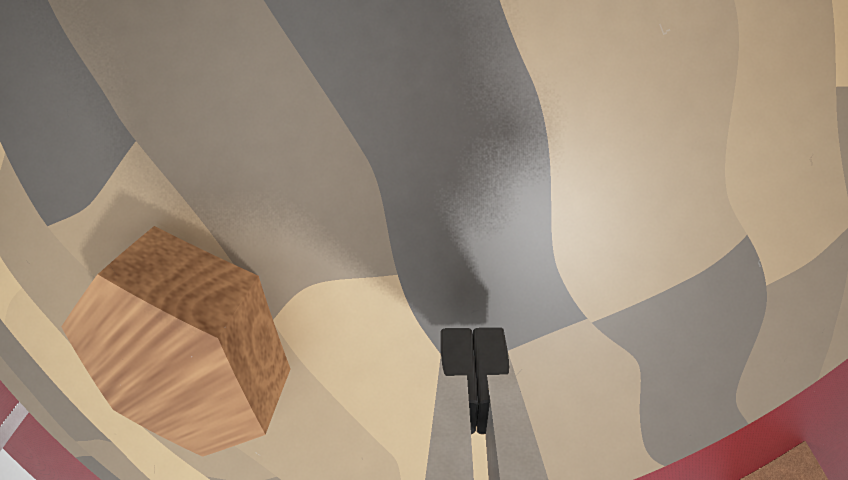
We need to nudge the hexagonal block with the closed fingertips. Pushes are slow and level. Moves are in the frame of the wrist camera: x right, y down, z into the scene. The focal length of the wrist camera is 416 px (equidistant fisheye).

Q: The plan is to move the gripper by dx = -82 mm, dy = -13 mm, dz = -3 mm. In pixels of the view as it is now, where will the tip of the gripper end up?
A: (201, 297)

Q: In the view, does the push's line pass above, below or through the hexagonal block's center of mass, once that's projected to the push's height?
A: Above it

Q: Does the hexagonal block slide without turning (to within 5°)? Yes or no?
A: No

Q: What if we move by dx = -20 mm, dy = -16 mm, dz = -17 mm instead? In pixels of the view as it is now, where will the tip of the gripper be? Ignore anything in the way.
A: (398, 300)
